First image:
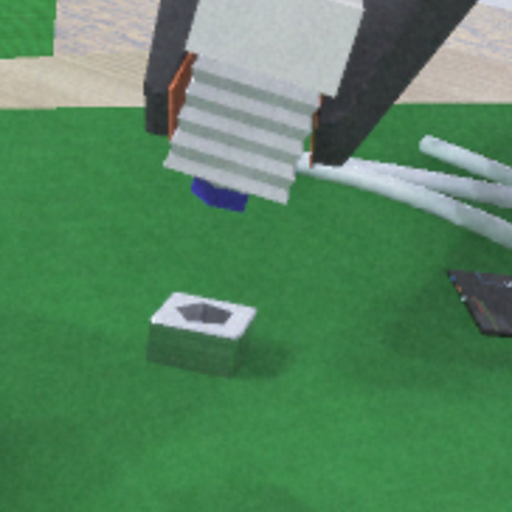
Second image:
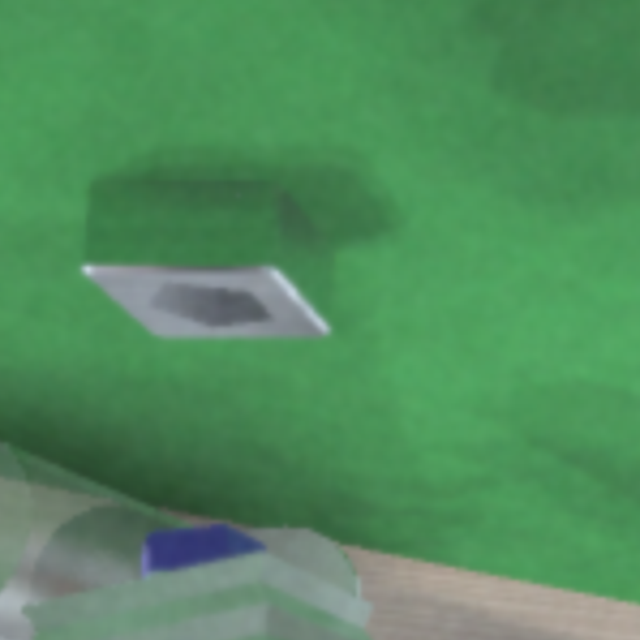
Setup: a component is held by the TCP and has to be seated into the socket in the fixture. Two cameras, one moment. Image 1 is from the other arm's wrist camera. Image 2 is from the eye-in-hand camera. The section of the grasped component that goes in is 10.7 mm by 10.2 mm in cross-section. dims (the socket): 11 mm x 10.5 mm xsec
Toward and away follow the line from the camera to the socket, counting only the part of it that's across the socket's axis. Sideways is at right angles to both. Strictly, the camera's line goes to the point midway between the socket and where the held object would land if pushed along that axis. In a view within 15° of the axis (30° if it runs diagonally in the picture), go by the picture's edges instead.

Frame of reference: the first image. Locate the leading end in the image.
[220, 200]

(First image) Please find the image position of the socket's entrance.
[204, 313]

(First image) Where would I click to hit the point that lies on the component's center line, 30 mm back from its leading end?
[269, 40]

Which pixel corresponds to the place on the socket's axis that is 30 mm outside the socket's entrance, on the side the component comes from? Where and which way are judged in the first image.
[223, 157]

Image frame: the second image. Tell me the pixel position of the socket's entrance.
[210, 305]

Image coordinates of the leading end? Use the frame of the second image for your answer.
[198, 543]

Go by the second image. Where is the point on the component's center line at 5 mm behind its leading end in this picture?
[203, 597]

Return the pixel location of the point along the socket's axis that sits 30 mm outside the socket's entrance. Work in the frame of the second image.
[186, 630]

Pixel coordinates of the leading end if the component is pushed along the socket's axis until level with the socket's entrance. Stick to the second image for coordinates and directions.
[216, 306]

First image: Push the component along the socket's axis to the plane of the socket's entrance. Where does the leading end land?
[206, 314]

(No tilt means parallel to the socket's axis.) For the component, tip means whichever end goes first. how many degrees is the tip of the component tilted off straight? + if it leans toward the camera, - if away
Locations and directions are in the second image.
-5°

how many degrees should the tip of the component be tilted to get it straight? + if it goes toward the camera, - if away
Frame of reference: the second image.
+5°

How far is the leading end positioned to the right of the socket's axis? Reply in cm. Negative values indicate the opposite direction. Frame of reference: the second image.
0.05

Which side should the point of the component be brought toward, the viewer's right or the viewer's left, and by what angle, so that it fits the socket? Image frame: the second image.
The viewer's right, 8°

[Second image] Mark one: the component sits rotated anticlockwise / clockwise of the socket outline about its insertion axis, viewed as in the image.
anticlockwise

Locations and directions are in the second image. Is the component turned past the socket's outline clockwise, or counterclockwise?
counterclockwise

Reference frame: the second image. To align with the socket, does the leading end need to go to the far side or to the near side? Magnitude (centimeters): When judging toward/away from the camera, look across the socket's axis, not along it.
near side, 0.02 cm
